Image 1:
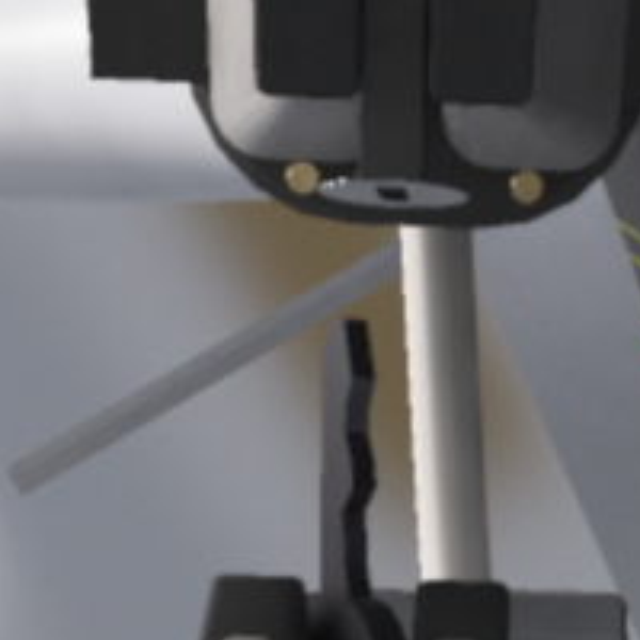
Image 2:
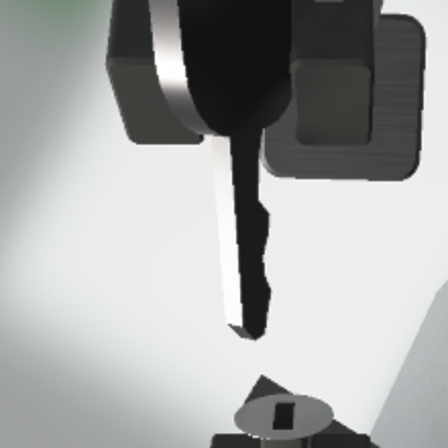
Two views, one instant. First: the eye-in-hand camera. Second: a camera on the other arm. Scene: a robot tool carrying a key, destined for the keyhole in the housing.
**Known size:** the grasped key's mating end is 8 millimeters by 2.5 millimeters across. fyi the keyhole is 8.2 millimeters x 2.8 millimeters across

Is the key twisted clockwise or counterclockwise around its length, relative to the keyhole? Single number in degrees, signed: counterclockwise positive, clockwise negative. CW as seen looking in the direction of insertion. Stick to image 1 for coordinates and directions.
-28

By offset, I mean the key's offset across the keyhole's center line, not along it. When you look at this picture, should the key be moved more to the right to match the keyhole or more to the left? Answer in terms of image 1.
right

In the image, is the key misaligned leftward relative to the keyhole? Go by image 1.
Yes

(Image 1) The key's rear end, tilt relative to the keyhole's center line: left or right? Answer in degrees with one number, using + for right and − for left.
1

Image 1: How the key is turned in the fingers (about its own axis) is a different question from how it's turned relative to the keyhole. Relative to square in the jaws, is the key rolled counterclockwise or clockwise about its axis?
Clockwise

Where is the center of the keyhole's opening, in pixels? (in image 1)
(393, 193)

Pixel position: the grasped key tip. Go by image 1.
(350, 319)

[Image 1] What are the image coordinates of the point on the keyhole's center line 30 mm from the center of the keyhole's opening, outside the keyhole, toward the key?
(382, 517)

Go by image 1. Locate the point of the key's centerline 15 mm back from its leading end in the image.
(348, 480)

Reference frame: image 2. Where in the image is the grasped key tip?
(252, 336)

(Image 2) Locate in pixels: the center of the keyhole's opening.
(284, 416)

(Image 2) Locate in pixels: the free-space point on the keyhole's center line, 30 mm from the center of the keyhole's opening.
(269, 196)

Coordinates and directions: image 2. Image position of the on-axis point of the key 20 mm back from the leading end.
(242, 181)

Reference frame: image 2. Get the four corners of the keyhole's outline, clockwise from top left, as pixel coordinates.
(275, 403), (295, 402), (292, 429), (272, 430)

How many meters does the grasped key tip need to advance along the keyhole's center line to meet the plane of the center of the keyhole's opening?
0.0116 m

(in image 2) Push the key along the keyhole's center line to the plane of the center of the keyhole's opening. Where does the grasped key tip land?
(258, 413)

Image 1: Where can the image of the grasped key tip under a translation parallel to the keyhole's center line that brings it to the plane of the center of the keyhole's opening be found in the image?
(353, 190)

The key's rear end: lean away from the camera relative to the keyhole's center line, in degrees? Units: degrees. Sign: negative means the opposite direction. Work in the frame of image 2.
0
